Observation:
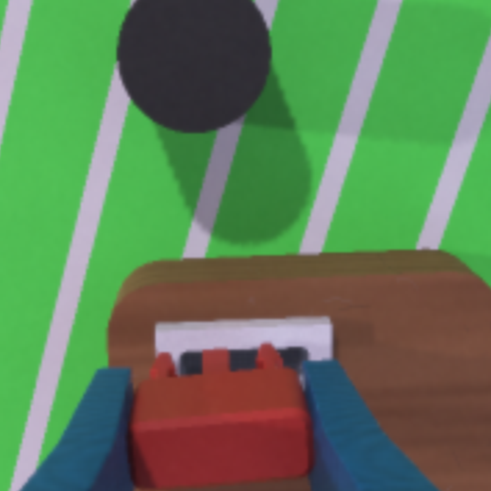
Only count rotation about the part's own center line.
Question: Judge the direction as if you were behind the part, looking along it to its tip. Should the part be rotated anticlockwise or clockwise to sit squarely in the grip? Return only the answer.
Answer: clockwise
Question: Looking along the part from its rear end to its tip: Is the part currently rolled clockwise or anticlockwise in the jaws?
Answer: anticlockwise
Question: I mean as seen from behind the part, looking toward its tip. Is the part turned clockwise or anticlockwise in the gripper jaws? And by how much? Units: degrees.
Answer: 3.3° anticlockwise
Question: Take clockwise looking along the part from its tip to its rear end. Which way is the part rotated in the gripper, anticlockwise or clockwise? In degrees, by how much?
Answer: 3.3° clockwise
